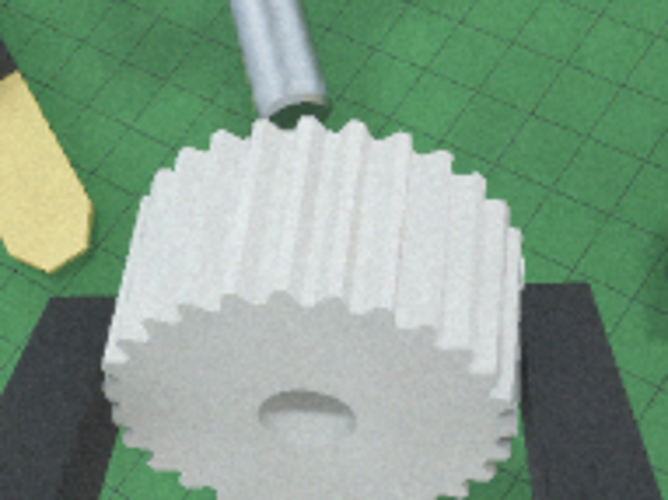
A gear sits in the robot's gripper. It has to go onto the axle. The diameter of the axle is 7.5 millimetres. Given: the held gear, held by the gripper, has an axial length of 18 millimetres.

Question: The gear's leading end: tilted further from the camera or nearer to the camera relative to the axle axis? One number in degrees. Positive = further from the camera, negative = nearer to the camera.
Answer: +15

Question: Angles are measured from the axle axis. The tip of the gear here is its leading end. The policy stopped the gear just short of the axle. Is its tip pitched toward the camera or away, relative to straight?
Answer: Its tip is pitched away from the camera.

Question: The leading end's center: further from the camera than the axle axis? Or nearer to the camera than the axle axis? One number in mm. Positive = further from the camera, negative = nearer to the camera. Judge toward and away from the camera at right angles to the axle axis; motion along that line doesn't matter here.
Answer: -2.9

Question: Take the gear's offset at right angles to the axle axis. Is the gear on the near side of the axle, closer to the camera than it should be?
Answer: Yes
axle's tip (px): (297, 119)
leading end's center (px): (330, 251)
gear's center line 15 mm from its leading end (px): (311, 387)
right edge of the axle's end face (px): (328, 111)
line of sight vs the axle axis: 59 degrees
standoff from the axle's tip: 16.0 mm
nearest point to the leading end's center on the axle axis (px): (335, 264)
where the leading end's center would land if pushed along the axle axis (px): (292, 105)
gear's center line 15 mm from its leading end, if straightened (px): (370, 401)
